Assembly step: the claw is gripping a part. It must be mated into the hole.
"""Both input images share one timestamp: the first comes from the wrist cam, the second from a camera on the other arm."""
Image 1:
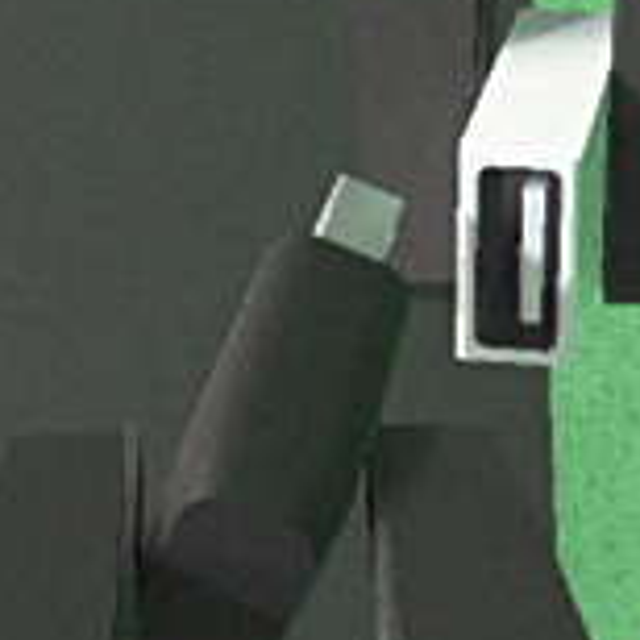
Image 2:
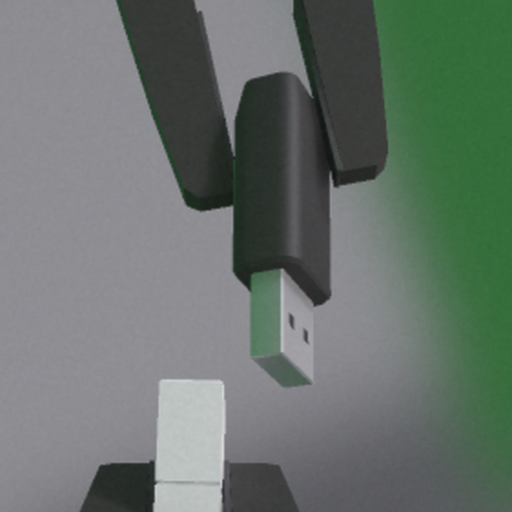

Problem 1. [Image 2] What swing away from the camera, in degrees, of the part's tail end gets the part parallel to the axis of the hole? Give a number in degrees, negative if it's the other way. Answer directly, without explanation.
-6

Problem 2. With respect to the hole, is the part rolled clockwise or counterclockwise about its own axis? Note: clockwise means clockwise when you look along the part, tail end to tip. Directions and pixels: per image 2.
Clockwise

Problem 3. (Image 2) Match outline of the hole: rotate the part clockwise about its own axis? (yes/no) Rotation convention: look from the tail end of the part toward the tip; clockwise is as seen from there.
No

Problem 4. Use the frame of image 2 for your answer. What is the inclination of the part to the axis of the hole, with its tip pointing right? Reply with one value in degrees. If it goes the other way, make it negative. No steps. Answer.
1

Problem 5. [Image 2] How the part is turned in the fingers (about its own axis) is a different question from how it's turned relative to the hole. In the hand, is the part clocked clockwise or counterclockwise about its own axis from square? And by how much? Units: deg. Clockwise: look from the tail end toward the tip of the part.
Clockwise, 22 deg
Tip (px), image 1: (340, 258)
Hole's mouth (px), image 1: (517, 259)
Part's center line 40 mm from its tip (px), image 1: (220, 596)
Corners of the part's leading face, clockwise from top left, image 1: (342, 171), (405, 199), (338, 341), (277, 315)
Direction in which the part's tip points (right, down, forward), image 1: [0.17, -0.48, 0.86]
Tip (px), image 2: (282, 371)
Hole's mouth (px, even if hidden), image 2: (194, 394)
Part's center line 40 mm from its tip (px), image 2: (282, 104)
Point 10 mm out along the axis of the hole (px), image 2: (196, 321)
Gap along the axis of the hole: 3.2 mm
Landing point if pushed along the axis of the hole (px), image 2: (282, 395)
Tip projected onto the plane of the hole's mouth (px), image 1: (348, 240)

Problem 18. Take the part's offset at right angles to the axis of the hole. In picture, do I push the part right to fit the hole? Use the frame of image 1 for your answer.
Yes

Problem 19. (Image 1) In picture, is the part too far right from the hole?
No
